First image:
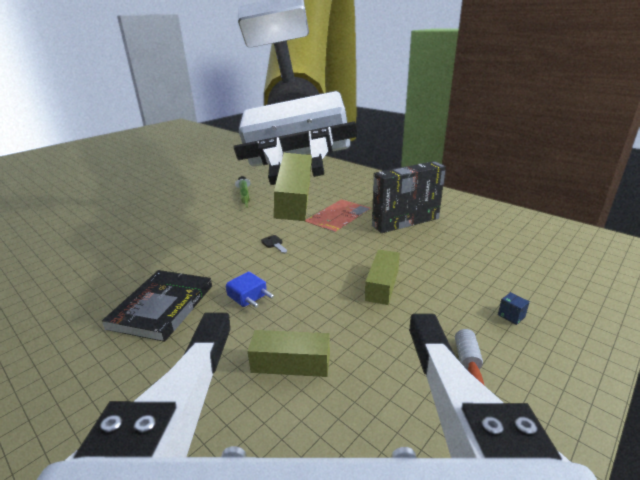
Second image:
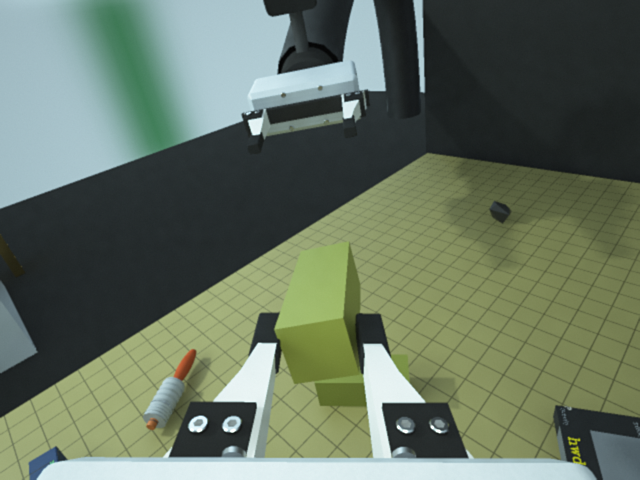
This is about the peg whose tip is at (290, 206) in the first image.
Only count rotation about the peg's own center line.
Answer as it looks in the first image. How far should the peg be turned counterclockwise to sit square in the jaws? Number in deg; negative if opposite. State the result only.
15
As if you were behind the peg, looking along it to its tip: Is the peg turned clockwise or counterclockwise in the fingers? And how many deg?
15° counterclockwise
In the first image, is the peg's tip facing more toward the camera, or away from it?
toward
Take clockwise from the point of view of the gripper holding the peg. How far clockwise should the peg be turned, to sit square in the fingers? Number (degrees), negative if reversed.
15
